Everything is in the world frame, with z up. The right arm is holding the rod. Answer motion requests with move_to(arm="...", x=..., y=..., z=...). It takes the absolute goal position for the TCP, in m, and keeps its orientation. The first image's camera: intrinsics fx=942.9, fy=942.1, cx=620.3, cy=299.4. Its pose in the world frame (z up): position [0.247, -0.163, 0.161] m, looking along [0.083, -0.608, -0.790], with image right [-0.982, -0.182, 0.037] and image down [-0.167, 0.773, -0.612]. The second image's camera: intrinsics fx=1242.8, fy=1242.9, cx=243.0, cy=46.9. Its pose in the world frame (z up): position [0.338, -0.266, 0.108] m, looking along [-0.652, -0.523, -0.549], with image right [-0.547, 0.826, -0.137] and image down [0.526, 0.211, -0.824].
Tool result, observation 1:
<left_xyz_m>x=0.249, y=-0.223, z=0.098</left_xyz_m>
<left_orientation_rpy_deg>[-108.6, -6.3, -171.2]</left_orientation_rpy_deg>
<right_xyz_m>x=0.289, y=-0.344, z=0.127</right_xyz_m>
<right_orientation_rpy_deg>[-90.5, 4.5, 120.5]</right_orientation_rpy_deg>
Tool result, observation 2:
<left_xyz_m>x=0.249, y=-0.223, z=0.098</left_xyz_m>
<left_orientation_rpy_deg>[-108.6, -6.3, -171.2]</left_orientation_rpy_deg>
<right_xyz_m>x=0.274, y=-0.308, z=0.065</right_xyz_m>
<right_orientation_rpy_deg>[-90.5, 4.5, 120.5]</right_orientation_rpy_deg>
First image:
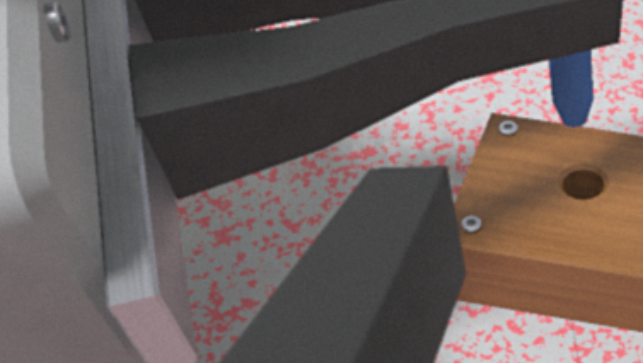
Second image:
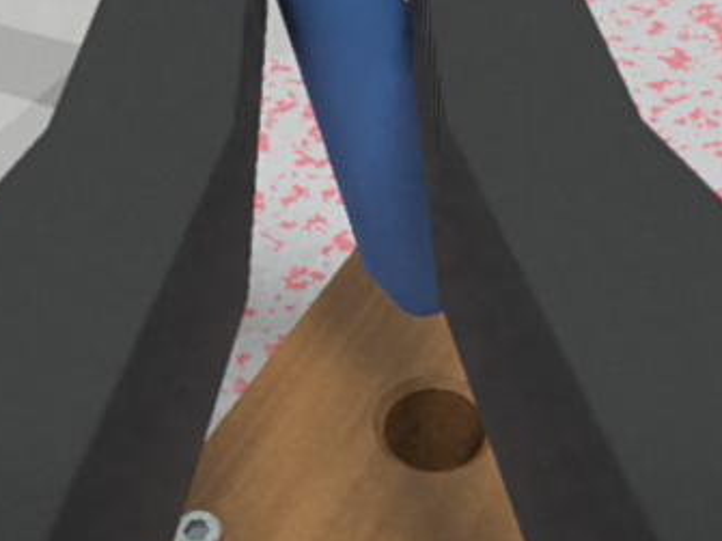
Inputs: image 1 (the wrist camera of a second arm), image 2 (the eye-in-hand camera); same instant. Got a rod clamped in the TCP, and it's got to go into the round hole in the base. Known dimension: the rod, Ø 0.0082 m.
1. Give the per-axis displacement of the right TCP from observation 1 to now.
x=-0.015, y=0.036, z=-0.062
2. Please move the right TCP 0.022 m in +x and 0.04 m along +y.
move_to(arm="right", x=0.296, y=-0.268, z=0.065)
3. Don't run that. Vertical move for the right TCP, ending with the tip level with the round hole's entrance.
move_to(arm="right", x=0.274, y=-0.308, z=0.047)
